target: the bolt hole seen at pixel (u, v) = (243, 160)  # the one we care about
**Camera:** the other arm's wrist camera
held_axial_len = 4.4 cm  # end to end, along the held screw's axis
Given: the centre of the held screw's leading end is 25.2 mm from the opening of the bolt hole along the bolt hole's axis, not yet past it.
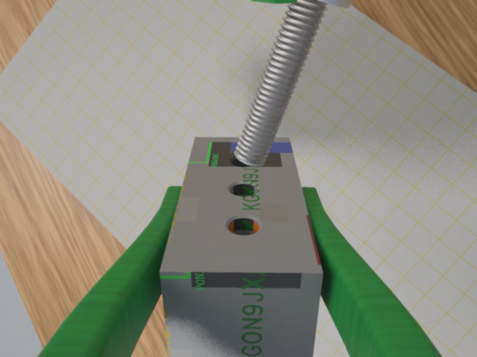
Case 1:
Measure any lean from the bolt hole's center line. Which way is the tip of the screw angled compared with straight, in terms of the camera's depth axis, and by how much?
Away from the camera, 3°

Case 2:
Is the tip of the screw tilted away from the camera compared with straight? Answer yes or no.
yes

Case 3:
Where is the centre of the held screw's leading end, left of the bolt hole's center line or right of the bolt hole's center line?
Right

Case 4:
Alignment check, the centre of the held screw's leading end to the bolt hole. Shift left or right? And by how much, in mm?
Left, 2 mm

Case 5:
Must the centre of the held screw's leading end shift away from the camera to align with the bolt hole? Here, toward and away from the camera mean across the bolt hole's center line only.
Yes

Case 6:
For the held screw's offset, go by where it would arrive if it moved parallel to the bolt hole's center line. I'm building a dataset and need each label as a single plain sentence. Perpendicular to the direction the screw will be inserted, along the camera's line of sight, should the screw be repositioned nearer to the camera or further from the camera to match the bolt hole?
It should be repositioned further from the camera.

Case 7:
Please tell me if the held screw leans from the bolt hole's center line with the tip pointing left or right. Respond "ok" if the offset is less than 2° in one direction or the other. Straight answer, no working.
Left

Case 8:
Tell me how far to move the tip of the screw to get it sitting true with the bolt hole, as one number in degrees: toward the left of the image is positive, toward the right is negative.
-18°

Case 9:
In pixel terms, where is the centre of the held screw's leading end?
(249, 158)

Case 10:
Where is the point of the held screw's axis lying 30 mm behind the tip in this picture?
(296, 36)

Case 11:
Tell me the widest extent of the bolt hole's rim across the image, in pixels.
24 px

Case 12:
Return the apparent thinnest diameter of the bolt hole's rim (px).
10 px

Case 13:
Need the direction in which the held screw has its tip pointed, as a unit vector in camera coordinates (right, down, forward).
[-0.31, 0.81, 0.49]

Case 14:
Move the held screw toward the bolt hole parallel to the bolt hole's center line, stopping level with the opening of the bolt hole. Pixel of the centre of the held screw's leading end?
(248, 243)

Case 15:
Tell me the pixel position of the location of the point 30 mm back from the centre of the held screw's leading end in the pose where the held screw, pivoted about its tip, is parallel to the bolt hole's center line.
(251, 27)
